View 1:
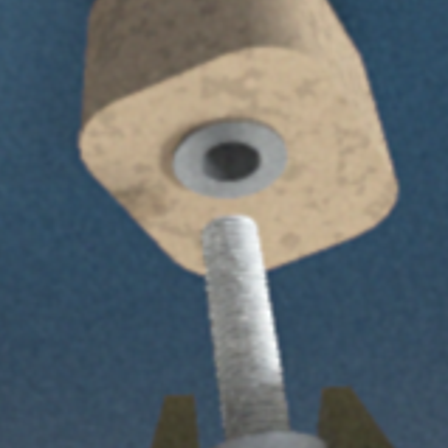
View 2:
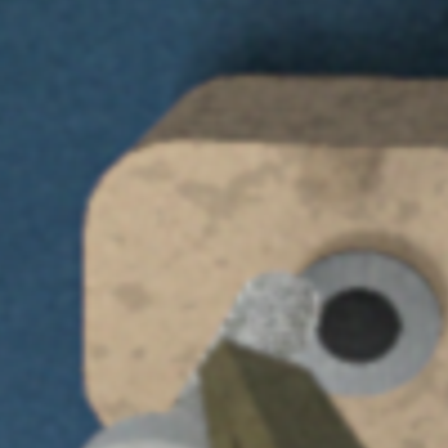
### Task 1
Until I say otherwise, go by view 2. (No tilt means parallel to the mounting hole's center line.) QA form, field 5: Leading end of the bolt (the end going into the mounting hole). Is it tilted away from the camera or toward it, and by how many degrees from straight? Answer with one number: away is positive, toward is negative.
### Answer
-2.2°
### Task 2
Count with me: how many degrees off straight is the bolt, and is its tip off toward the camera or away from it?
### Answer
2.2 degrees, toward the camera.
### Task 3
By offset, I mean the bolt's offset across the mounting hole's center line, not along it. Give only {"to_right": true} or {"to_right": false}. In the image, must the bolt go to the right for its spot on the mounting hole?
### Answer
{"to_right": true}
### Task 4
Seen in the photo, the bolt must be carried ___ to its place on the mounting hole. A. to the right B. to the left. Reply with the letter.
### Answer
A
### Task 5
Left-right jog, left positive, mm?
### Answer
-7.8 mm
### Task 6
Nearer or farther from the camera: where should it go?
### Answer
farther
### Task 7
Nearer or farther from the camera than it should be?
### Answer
nearer
